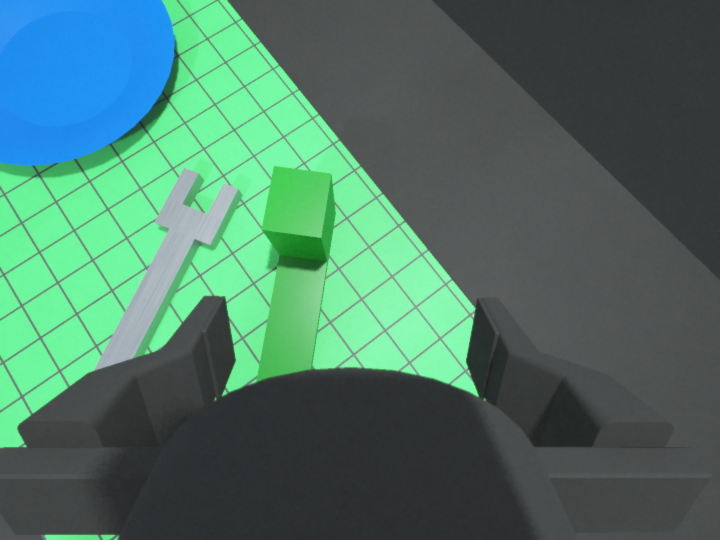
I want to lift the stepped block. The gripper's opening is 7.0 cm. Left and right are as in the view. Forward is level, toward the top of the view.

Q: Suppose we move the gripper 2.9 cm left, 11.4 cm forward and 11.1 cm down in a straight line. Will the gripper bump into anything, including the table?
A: No.
